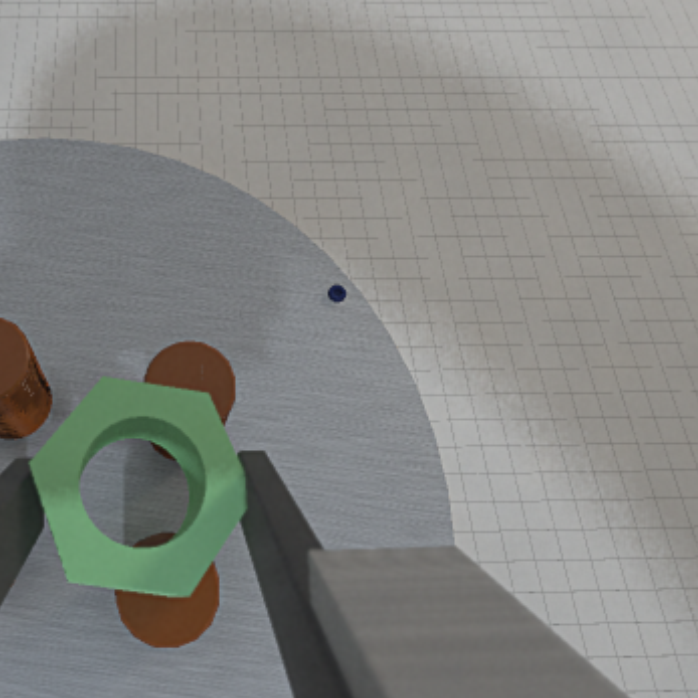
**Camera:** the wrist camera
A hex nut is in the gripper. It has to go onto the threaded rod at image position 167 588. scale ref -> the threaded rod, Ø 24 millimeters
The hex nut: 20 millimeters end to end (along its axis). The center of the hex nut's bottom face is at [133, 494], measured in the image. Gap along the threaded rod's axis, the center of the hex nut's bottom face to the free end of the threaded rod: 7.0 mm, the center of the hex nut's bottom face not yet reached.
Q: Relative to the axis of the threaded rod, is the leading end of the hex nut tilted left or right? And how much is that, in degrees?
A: left, 7 deg
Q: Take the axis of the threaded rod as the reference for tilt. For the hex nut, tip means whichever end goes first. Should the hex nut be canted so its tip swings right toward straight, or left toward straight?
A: Right
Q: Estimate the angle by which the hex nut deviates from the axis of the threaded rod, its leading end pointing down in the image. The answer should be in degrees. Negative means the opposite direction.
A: 1
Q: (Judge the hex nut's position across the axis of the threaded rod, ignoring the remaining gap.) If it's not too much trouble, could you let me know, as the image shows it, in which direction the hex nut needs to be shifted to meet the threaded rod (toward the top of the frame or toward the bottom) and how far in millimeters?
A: Toward the bottom of the frame, 18.8 mm
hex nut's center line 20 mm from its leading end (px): [143, 480]
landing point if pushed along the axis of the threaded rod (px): [134, 498]
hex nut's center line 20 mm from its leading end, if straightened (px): [131, 480]
